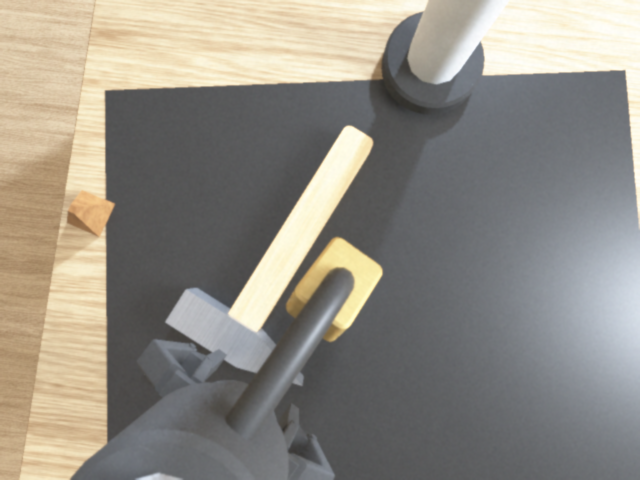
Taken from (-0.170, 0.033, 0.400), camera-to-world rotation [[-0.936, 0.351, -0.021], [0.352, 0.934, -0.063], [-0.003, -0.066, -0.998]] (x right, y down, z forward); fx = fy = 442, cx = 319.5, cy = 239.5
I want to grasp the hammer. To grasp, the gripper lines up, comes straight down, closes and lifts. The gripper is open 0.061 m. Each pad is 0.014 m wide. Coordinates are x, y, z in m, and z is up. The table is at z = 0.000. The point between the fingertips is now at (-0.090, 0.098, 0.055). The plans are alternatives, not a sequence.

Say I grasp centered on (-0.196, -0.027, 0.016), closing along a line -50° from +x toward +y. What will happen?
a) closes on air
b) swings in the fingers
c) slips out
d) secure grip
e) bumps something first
b

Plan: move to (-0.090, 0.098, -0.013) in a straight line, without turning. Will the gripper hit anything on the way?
Yes.
